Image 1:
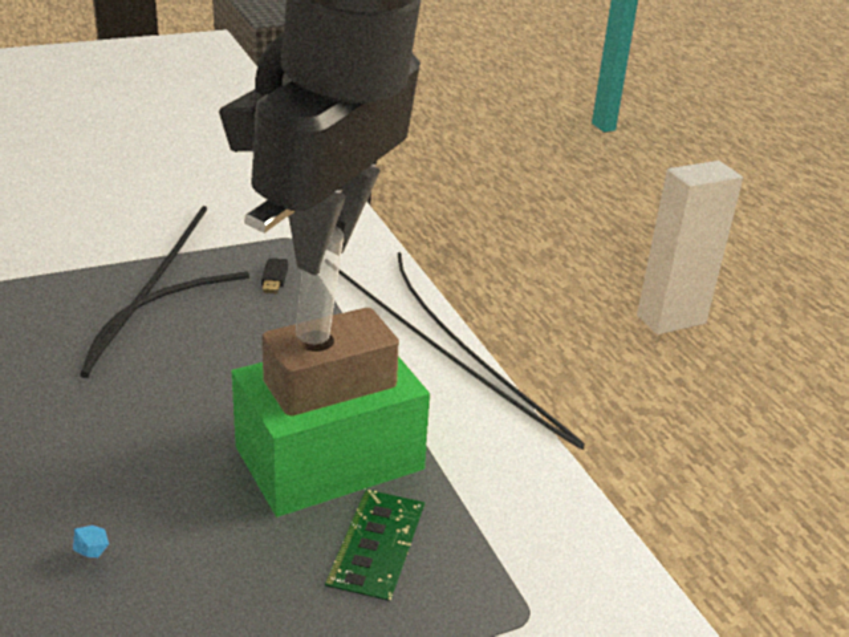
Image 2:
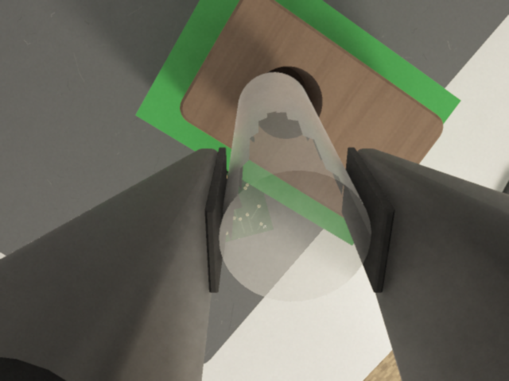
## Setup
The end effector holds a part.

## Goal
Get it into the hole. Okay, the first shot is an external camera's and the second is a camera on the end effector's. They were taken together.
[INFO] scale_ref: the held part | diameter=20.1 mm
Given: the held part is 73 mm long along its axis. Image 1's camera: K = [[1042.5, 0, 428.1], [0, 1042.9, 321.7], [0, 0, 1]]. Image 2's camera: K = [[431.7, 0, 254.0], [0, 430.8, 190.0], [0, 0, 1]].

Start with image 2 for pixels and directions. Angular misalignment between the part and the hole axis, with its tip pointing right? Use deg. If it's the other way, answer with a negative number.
1.8
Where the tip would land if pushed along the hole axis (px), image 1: [312, 345]
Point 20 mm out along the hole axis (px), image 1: [316, 313]
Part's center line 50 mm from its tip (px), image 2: [284, 174]
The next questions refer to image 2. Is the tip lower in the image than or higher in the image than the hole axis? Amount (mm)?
0 mm
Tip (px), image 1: [312, 334]
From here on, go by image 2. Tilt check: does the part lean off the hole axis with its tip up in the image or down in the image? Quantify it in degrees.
Up, 8.0 deg
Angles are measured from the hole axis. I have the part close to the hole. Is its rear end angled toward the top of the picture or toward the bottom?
Bottom
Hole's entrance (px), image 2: [286, 103]
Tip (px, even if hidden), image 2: [273, 107]
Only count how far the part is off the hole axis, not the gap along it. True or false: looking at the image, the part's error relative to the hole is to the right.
False
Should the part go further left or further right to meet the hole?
right
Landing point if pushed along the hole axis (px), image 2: [271, 104]
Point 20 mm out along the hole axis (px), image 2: [295, 110]
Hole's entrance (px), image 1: [316, 340]
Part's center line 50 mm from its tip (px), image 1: [320, 266]
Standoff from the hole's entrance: 8 mm
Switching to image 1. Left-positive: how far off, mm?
2 mm
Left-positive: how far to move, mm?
-2 mm
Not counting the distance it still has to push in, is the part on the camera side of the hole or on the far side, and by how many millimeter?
On the camera side, 4 mm.
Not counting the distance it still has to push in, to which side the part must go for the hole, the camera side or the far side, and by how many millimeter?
To the far side, 4 mm.
